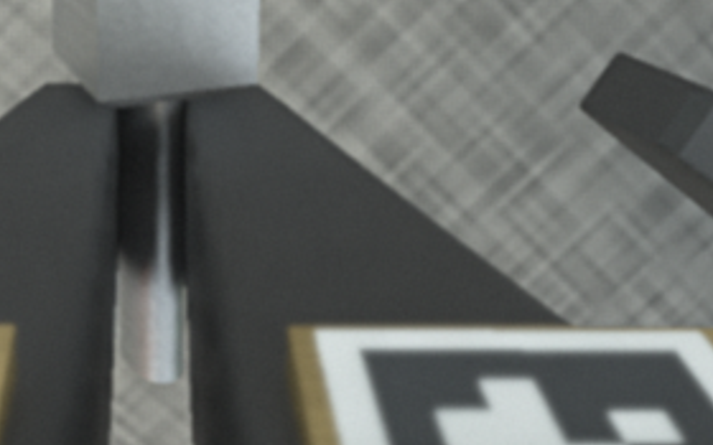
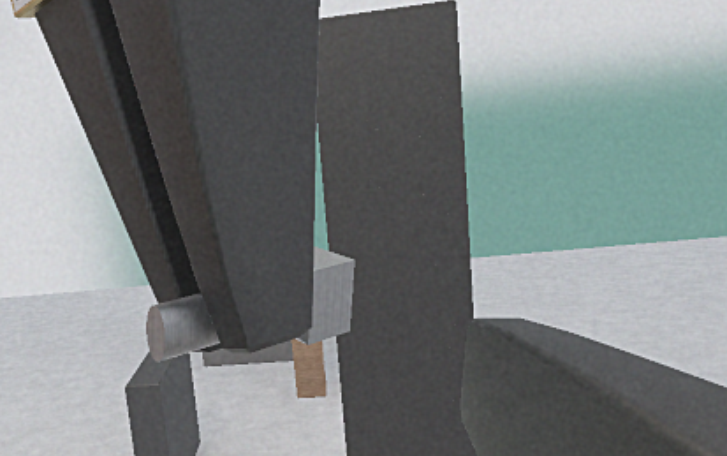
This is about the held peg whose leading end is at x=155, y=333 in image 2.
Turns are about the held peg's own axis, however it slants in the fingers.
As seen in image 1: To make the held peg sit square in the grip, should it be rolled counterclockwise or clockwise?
clockwise
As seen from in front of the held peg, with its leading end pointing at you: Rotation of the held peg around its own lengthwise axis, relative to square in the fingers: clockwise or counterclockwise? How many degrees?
clockwise, 19 deg
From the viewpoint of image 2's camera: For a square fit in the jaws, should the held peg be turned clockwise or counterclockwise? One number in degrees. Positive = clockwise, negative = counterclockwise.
-19
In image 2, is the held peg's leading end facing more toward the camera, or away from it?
toward
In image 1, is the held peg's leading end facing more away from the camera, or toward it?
away
